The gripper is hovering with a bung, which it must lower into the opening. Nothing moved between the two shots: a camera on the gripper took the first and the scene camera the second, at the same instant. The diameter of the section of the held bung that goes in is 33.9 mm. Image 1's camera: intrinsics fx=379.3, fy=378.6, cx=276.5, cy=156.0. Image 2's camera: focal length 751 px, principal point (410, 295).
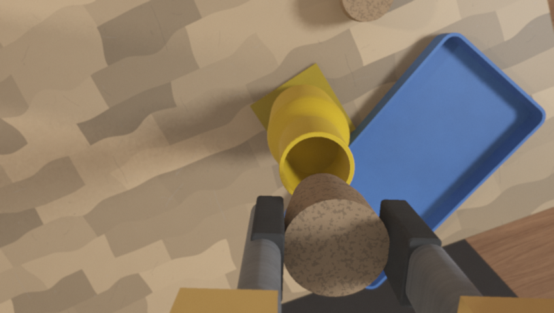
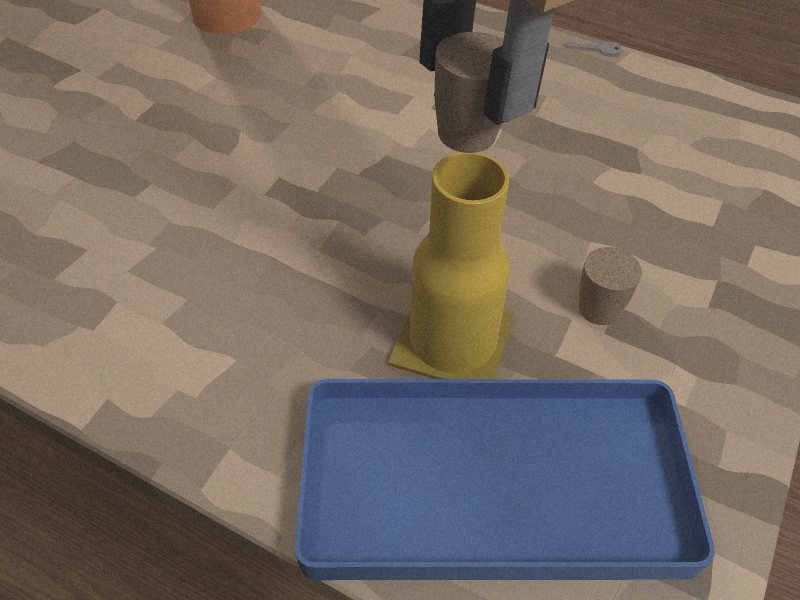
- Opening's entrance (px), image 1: (316, 168)
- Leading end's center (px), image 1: (321, 202)
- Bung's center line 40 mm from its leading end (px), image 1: (334, 246)
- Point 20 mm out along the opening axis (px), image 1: (320, 182)
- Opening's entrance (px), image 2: (470, 176)
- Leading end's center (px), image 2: (466, 134)
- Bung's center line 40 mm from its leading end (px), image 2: (477, 59)
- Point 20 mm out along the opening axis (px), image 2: (474, 145)
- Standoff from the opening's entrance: 29.5 mm
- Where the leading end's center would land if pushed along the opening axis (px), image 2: (462, 181)
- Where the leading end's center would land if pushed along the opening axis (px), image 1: (316, 179)
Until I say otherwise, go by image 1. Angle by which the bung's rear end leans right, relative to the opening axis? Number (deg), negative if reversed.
1
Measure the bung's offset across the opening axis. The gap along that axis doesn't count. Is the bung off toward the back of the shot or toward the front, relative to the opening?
Toward the back
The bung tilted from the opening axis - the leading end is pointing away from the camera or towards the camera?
Away
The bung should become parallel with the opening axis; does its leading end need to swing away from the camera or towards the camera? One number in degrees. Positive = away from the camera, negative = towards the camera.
-2
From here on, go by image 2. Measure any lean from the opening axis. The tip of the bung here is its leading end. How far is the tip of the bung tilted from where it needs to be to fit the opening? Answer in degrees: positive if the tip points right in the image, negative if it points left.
-2°
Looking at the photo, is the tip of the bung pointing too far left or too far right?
It's pointing too far left.
